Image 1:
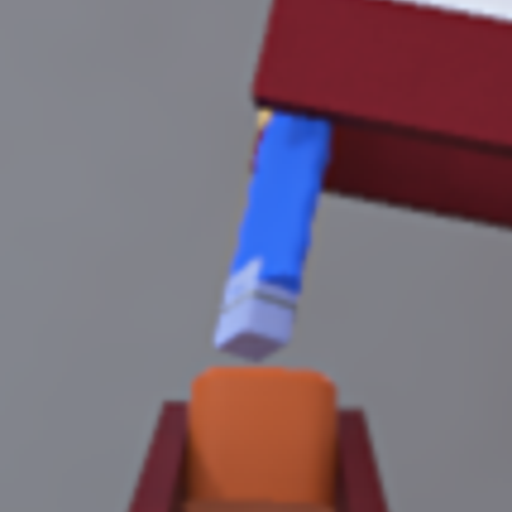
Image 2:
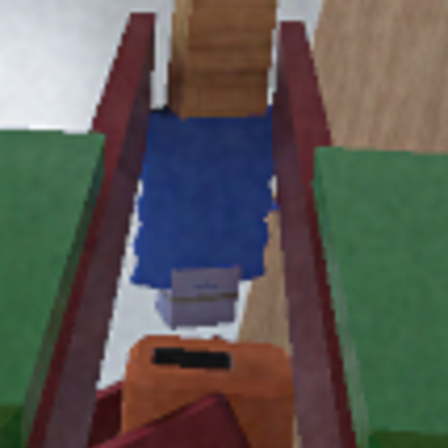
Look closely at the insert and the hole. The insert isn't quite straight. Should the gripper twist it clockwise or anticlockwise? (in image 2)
clockwise
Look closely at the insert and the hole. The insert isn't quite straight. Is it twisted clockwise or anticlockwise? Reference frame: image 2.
anticlockwise
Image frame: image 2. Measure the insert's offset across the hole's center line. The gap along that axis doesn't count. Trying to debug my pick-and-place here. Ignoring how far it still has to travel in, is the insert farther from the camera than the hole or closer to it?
Farther
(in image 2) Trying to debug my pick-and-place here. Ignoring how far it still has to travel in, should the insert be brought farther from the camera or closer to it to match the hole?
Closer
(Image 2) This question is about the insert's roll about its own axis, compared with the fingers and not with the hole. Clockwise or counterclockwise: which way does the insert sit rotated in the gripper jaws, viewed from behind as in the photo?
Counterclockwise
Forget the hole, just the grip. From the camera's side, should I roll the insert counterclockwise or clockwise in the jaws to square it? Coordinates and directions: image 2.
clockwise
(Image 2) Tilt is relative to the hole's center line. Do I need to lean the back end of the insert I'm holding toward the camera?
No.
